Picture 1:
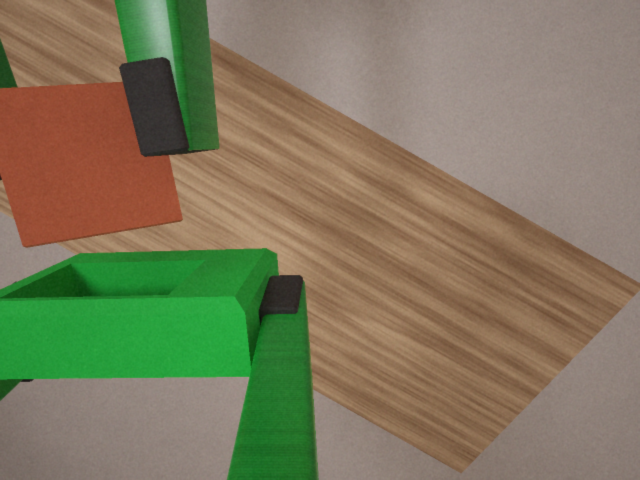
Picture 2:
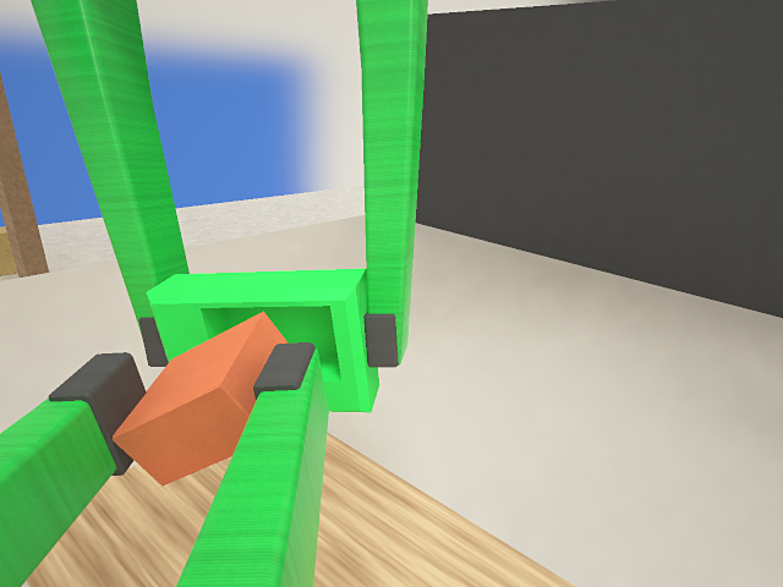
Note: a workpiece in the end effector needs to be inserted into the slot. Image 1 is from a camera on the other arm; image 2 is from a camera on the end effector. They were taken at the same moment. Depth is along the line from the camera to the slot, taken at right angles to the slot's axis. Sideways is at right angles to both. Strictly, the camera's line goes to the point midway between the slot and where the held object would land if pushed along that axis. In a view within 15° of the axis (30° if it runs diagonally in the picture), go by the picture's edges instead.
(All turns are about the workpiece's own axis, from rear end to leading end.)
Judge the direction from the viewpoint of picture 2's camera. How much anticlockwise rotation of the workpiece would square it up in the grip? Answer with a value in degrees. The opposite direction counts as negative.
-24
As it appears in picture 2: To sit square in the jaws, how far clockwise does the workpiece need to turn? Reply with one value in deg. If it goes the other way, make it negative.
+24
